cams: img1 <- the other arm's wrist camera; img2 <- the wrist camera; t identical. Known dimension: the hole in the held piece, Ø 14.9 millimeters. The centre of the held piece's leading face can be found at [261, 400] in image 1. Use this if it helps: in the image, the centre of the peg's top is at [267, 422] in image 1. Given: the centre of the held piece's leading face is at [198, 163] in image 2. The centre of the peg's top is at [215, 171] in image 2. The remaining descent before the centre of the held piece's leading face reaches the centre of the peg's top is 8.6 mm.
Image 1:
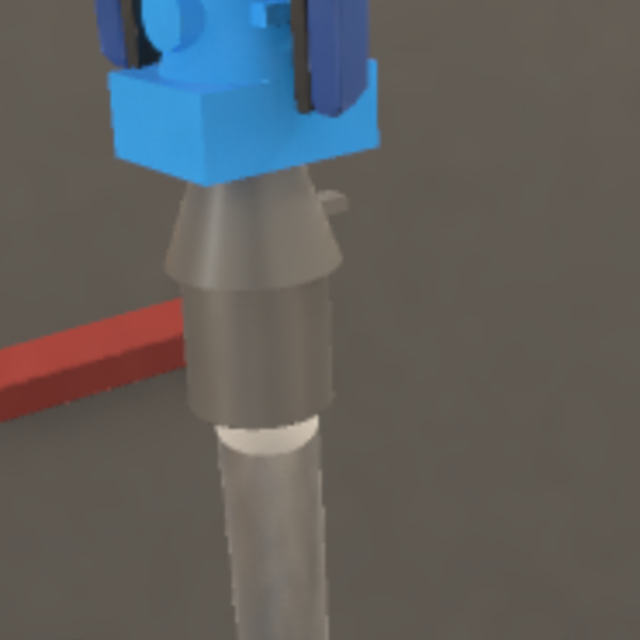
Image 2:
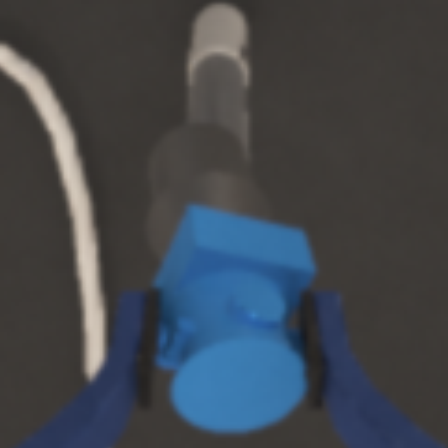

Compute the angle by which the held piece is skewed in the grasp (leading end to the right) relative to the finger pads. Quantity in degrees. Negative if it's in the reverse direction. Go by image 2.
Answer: -7
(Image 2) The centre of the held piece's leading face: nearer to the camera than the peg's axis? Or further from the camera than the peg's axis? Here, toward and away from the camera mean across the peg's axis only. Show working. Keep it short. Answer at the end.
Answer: Image 2: leading end at [198, 163], peg at [215, 171]
Image 1: leading end at [261, 400], peg at [267, 422]
Let g be the gap along the axis, d the offset away from image 2's camera, and s the offset to the right in image 2
s ≈ -3.4 mm
In image 2 it looks -1.5 mm out along the axis: 0.38 g + 0.92 d + 0.02 s = -1.5
In image 1 it looks 2.8 mm out along the axis: 0.78 g + 0.49 d + 0.39 s = 2.8
Solving: g = 8.5 mm, d = -5.1 mm
=> nearer
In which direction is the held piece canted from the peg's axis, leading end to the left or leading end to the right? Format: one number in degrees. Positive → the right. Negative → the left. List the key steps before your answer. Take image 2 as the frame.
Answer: Leading end at [198, 163]
50 mm back along its center line: [233, 351]
If it were straight, that would be at [188, 294]
The difference has a component of 48.4 px to the right
At about 6.81 px/mm, that's 48.4 / 6.81 = 7.1 mm
Its rear end leans asin(7.1 / 50) = 8° that way, so its leading end points to the left
=> -8
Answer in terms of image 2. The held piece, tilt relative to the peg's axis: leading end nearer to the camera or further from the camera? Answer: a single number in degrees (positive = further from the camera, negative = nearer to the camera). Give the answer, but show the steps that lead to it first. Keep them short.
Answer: Leading end at [198, 163]
50 mm back along its center line: [233, 351]
If it were straight, that would be at [188, 294]
The difference has a component of 60.1 px further from the camera
At about 5.83 px/mm, that's 60.1 / 5.83 = 10.3 mm
Its rear end leans asin(10.3 / 50) = 12° that way, so its leading end points nearer to the camera
=> -12
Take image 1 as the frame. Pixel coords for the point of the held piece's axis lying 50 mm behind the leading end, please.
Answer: [238, 5]
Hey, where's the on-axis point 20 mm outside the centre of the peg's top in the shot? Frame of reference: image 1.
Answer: [258, 300]
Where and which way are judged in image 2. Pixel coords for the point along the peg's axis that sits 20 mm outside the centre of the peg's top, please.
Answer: [213, 214]
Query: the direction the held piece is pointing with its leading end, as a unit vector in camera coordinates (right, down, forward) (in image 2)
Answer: [-0.13, -0.48, 0.87]
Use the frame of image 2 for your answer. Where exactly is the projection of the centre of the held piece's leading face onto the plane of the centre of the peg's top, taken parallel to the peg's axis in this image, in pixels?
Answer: [199, 146]
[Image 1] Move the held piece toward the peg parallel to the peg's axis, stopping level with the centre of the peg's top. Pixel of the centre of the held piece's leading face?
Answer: [265, 452]
